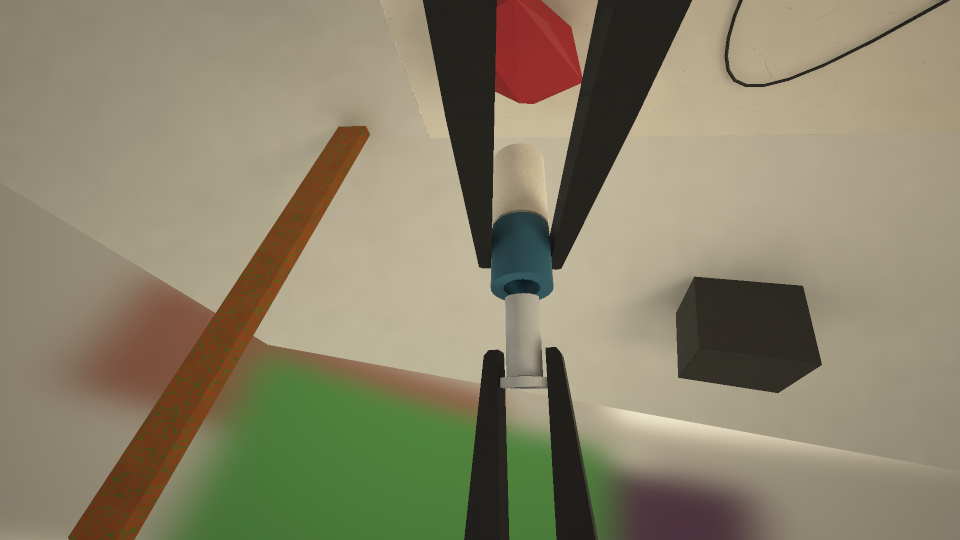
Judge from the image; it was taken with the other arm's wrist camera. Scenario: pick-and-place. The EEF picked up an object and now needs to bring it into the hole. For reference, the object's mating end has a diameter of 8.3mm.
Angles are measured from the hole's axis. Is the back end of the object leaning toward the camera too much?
No
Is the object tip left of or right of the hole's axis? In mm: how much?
0 mm
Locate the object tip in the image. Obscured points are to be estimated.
(522, 298)
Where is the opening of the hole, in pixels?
(521, 288)
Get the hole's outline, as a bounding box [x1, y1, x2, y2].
[503, 279, 540, 297]
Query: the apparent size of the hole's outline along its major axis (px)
37
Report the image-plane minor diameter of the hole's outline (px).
18
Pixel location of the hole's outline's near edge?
(521, 279)
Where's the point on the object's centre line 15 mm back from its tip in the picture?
(524, 360)
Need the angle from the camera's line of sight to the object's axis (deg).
73.6
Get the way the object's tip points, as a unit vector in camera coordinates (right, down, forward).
[0.01, -0.94, 0.35]
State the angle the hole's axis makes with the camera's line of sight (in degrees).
61.2
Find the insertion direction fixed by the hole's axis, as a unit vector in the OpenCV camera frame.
[0.03, -0.85, 0.52]
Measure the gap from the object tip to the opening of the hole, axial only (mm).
3
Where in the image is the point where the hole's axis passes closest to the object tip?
(522, 298)
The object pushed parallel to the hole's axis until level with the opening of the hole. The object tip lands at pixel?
(521, 288)
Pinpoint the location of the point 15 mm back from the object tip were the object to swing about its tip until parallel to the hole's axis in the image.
(523, 357)
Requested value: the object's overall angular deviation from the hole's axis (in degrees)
11.0
